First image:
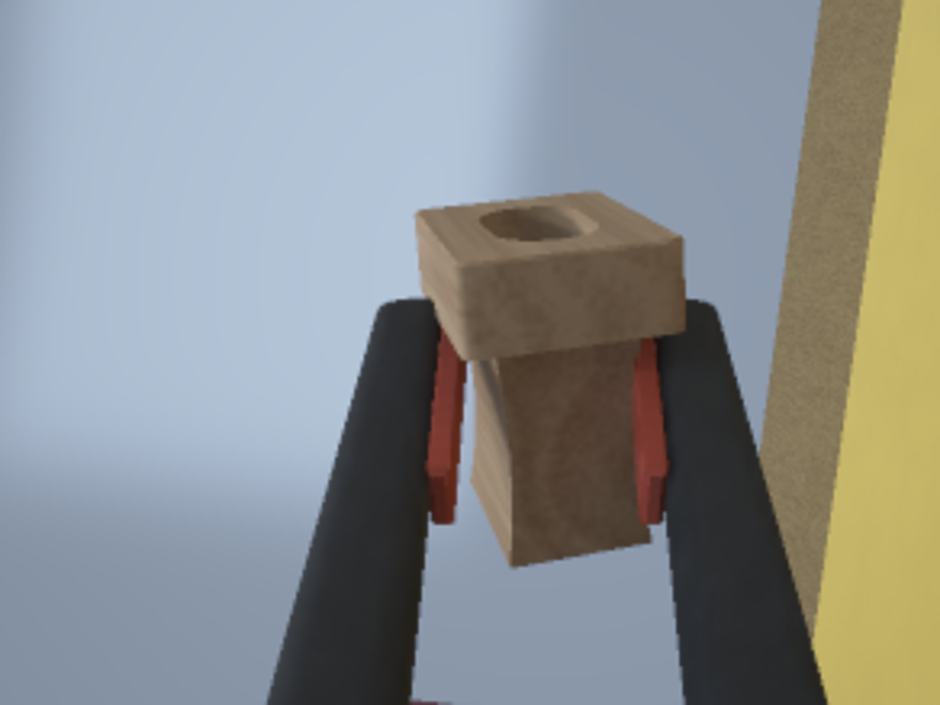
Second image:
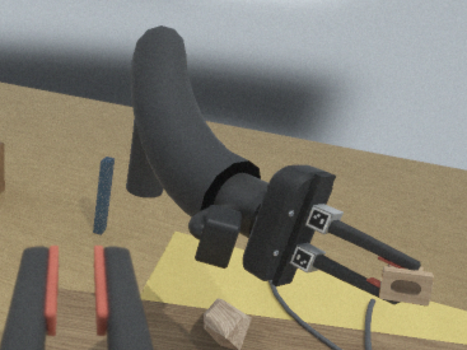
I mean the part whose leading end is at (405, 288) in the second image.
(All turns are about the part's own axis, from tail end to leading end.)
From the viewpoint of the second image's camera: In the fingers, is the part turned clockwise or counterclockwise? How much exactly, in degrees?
14 degrees counterclockwise
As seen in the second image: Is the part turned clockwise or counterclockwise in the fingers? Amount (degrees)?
14 degrees counterclockwise
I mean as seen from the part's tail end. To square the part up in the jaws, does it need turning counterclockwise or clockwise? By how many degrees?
14 degrees counterclockwise
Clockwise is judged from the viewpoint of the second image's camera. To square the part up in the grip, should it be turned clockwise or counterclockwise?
Clockwise
